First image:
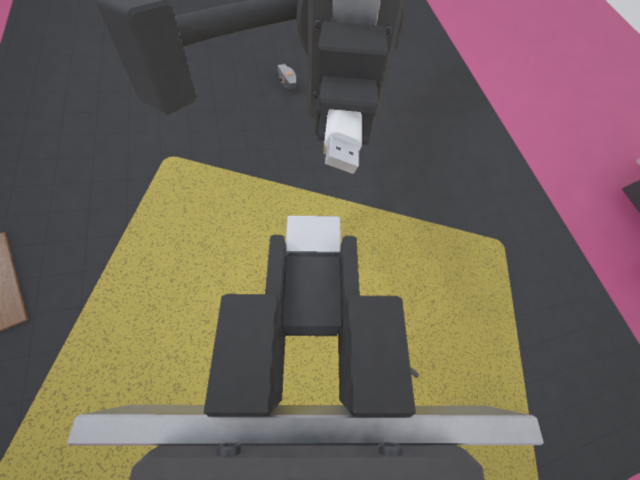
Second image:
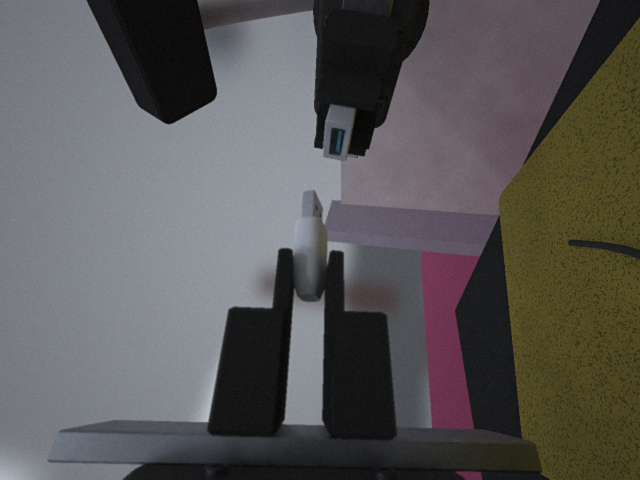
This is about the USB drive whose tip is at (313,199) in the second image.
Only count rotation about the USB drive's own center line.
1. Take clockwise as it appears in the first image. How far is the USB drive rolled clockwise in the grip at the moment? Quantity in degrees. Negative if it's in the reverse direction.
+18
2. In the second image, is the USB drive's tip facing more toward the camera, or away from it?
away
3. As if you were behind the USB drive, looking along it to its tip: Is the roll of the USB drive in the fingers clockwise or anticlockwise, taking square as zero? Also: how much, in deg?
anticlockwise, 18 degrees
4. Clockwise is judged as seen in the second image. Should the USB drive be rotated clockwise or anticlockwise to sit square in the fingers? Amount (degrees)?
clockwise, 18 degrees
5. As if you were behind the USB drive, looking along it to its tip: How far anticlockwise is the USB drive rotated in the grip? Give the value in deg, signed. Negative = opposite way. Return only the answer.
+18
